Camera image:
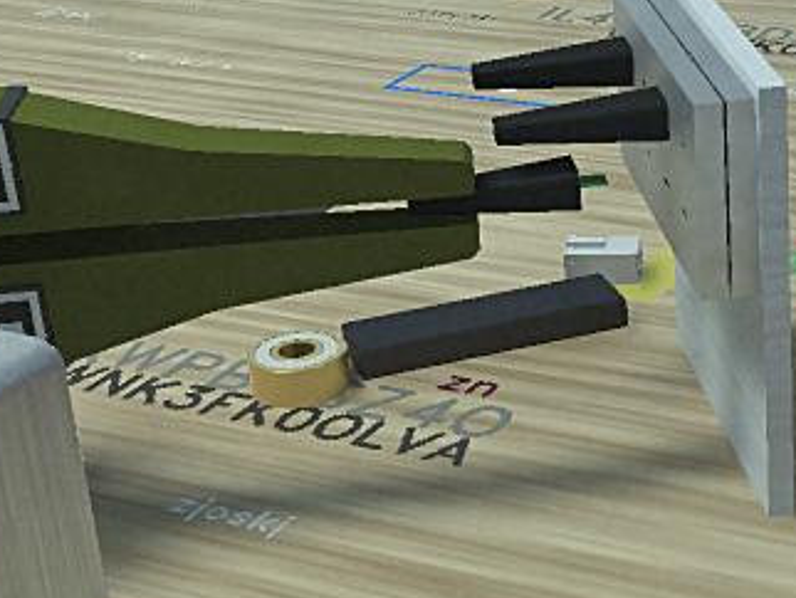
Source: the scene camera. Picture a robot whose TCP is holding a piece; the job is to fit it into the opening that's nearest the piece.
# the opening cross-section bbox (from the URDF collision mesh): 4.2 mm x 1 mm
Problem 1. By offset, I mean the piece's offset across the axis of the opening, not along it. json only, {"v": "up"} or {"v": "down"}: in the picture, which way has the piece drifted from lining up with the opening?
{"v": "up"}
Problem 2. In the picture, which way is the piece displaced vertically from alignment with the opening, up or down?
Up
